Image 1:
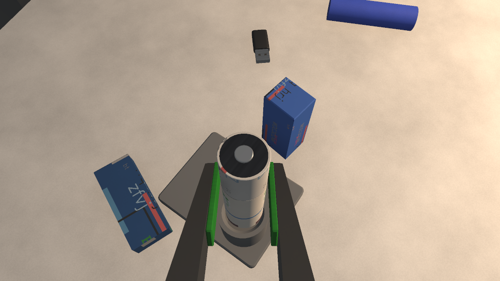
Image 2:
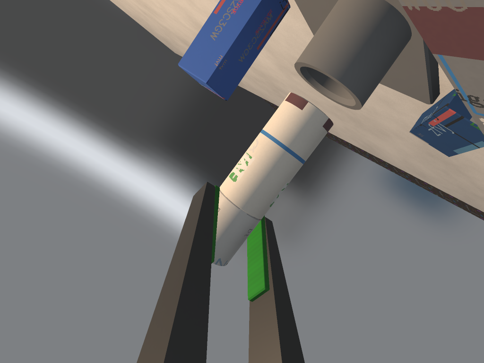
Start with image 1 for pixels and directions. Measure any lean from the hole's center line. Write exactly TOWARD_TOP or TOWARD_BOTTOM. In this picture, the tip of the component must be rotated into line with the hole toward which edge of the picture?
TOWARD_TOP
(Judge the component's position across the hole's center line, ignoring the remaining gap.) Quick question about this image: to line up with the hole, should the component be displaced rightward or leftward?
It should be displaced leftward.
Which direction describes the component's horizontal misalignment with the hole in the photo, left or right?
Right
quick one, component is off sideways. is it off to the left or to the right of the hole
to the right
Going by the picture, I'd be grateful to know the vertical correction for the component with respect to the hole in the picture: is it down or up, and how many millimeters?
Up, 2 mm
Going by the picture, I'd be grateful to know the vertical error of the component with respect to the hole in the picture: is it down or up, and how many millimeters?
Down, 2 mm
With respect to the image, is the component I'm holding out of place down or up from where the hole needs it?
down
